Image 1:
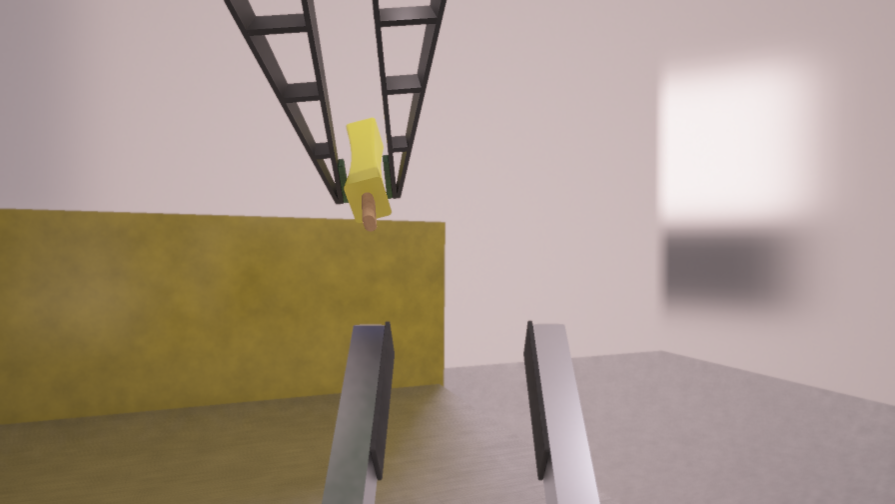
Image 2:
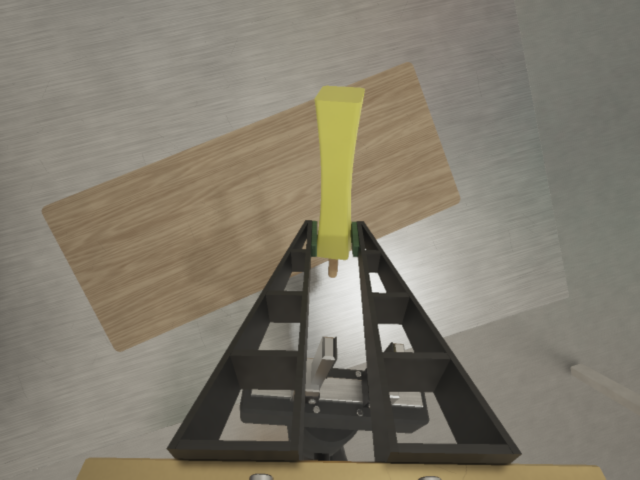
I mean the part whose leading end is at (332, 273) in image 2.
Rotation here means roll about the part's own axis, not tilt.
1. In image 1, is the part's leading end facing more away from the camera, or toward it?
Toward
